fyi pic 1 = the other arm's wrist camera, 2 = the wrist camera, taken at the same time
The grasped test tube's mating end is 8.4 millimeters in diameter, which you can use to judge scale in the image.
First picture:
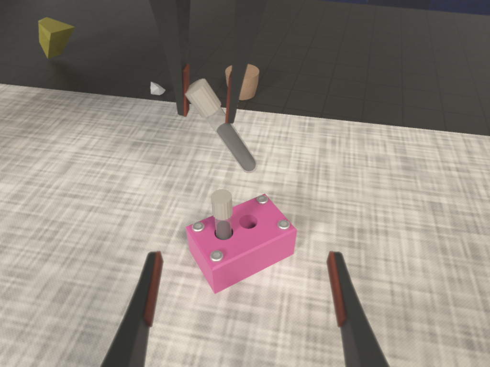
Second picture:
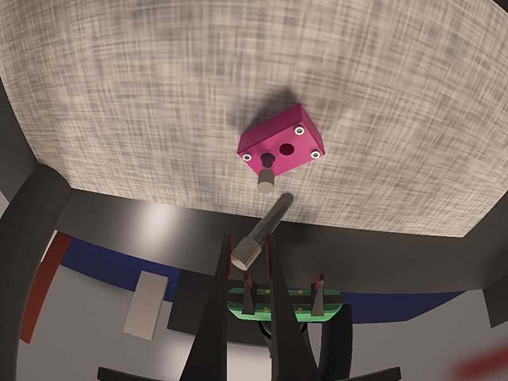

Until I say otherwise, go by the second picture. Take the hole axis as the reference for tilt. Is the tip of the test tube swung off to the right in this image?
Yes.
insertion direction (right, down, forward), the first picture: [0.00, 0.73, 0.69]
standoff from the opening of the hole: 39.6 mm
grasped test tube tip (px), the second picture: [291, 194]
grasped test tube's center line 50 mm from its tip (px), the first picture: [195, 87]
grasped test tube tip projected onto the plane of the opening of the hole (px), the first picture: [252, 223]
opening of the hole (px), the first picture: [248, 221]
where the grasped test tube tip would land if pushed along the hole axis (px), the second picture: [289, 150]
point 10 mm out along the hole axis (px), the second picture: [286, 158]
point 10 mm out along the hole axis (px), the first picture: [248, 209]

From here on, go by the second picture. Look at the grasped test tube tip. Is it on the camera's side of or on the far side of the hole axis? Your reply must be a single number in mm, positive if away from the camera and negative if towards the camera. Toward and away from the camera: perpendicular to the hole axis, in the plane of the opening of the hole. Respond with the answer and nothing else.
1.2

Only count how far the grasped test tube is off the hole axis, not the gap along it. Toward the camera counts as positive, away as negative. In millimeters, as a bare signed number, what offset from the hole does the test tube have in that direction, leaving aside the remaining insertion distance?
-1.2
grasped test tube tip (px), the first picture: [252, 170]
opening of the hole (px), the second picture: [286, 149]
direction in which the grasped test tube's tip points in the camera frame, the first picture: [0.48, 0.66, 0.58]
